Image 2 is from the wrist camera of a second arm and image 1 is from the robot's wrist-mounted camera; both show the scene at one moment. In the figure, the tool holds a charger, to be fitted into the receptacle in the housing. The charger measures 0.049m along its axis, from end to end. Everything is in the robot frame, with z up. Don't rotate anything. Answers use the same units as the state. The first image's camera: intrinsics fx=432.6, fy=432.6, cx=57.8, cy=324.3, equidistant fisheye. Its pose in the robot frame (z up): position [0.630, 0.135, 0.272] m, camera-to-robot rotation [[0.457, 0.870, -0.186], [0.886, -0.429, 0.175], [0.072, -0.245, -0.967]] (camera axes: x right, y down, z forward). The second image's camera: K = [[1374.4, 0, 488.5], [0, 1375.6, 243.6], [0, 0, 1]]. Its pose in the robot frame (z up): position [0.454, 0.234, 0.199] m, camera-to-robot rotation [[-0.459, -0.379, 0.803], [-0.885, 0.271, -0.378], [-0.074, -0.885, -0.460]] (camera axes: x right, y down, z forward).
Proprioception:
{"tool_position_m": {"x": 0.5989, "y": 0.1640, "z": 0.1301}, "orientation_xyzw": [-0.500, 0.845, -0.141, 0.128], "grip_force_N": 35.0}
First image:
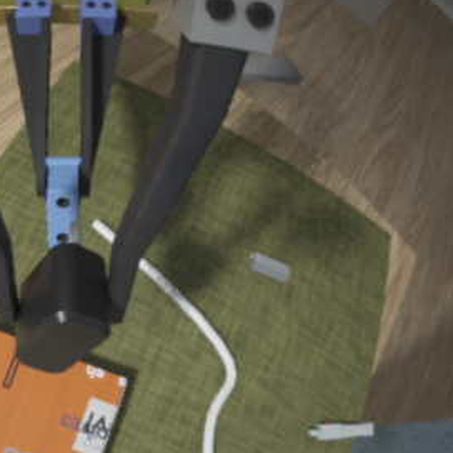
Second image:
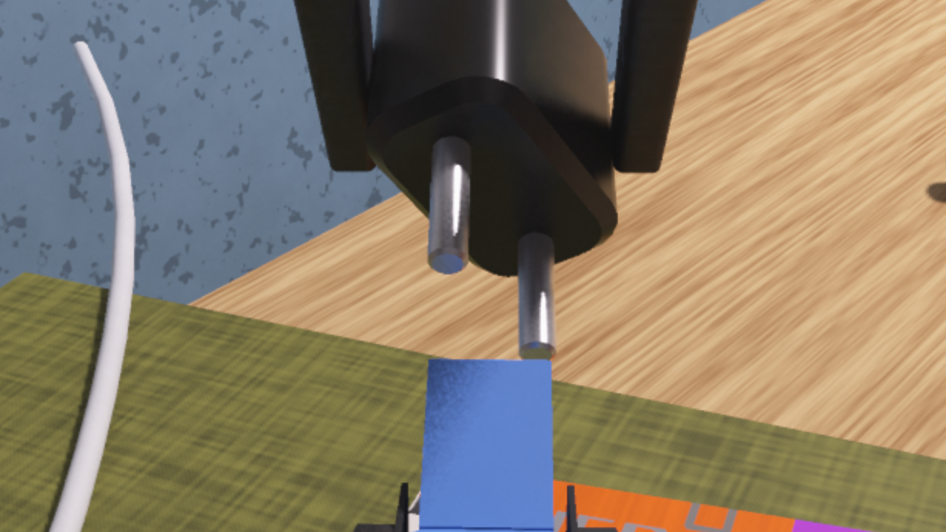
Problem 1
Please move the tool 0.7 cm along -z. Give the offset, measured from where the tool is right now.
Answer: {"x": 0.0000, "y": 0.0000, "z": -0.0070}
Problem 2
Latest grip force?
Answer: 35.0 N
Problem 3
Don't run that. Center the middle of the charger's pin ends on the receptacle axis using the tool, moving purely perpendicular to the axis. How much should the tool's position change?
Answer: {"x": 0.0013, "y": -0.0002, "z": -0.0031}
